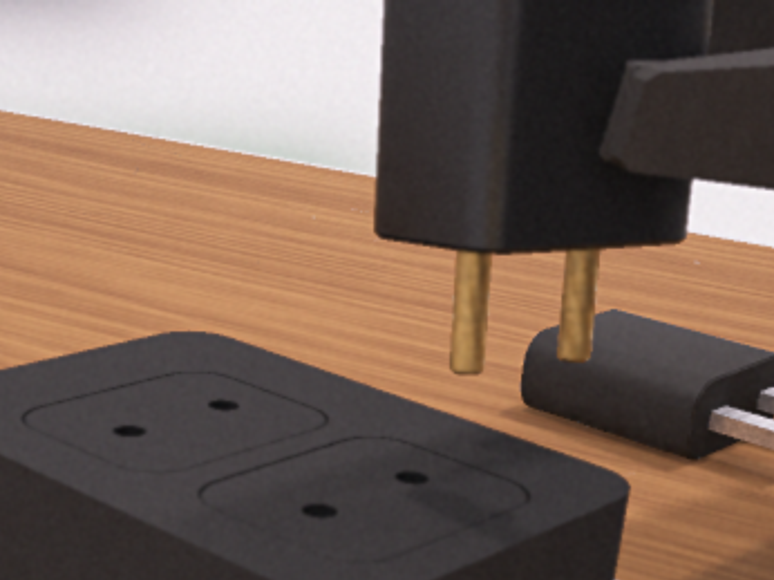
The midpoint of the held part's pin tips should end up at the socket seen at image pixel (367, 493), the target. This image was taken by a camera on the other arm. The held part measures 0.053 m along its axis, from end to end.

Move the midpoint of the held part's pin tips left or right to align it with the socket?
left
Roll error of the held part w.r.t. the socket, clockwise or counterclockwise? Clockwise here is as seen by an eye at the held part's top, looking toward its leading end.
clockwise
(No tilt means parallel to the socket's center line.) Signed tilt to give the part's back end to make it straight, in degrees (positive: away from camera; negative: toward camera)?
-7°
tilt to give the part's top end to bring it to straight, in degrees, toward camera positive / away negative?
+7°
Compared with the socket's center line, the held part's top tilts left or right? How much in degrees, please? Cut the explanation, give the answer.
left, 3°
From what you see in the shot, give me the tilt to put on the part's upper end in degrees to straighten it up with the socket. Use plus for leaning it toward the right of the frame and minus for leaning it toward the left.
3°
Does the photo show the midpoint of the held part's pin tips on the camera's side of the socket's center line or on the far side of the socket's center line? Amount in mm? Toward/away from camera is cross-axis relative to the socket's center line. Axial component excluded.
0 mm
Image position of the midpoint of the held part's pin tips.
(521, 366)
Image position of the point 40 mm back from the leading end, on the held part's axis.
(547, 29)
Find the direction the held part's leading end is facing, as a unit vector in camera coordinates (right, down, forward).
[-0.03, 0.93, 0.36]
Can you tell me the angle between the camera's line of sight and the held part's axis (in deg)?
80°
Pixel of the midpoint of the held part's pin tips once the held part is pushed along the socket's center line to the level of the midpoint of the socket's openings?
(502, 507)
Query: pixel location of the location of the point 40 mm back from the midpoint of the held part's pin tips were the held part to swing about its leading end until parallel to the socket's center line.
(565, 32)
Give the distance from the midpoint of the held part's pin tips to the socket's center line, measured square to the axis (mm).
18 mm
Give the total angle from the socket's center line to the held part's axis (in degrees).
8°
